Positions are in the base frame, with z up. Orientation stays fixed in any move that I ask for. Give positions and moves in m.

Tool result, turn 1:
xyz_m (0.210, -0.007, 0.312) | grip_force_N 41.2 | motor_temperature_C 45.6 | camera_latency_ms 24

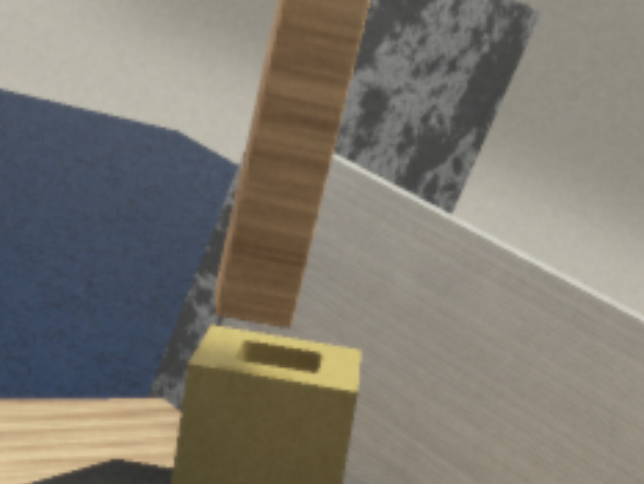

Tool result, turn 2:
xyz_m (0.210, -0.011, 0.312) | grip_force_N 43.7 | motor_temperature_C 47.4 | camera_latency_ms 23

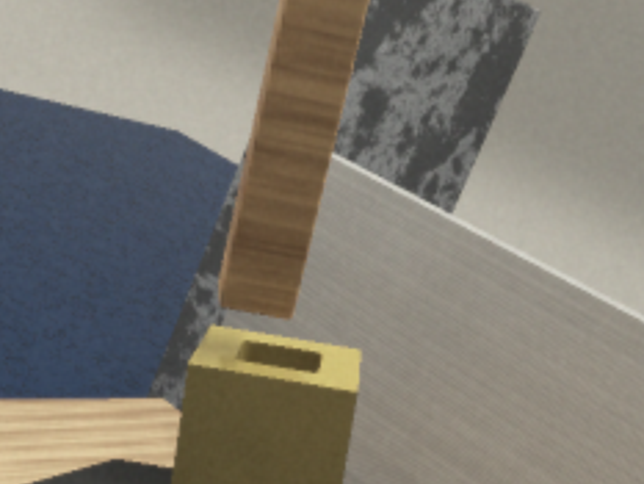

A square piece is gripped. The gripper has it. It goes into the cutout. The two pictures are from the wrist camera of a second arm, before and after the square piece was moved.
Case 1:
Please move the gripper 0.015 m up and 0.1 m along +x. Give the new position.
(0.310, -0.011, 0.327)
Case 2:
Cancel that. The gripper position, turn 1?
(0.210, -0.007, 0.312)
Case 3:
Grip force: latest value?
43.7 N
